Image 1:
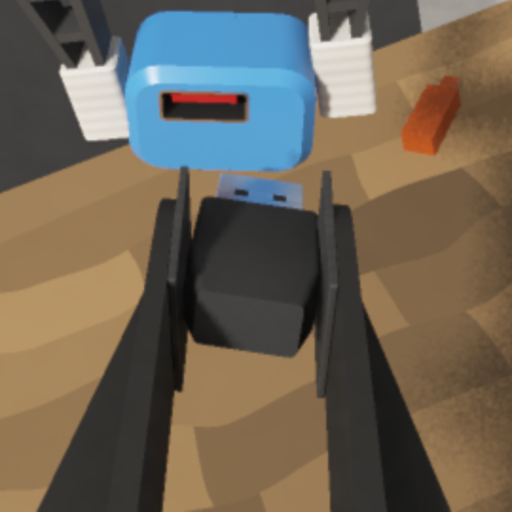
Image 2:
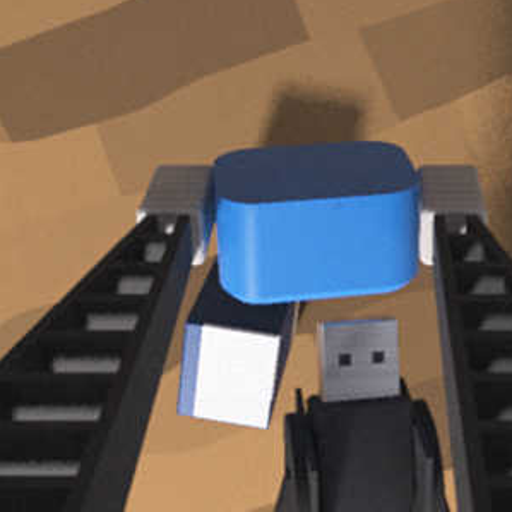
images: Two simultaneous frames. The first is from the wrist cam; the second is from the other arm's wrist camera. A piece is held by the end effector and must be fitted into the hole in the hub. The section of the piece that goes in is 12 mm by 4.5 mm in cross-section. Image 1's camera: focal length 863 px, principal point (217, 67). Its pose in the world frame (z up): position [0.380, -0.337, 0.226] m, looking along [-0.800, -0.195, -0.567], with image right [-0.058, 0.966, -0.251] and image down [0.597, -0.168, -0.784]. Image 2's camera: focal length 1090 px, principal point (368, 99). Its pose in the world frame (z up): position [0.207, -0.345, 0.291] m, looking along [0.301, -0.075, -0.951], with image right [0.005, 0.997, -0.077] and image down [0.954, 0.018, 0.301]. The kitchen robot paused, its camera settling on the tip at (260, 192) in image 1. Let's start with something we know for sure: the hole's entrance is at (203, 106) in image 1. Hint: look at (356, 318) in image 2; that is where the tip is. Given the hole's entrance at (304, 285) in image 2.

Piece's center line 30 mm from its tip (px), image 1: (248, 310)
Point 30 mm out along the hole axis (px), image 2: (309, 459)
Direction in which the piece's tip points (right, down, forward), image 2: [-0.03, -1.00, 0.03]
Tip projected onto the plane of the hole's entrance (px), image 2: (356, 258)
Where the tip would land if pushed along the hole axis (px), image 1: (261, 142)

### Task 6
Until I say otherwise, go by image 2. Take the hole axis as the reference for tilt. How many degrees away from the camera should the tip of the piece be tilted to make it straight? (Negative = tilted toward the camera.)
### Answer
-20°

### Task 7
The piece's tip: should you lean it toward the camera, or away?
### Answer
toward

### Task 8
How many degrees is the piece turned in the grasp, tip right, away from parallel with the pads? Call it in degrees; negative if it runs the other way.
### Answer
2

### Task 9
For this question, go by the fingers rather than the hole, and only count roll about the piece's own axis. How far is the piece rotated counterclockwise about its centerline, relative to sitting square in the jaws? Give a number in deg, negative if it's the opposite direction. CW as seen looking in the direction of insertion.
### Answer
-6

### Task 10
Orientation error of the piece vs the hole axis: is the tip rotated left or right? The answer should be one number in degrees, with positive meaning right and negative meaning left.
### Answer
0

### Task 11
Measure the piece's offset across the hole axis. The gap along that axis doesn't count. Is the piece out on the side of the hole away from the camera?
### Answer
Yes

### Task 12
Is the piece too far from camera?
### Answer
Yes
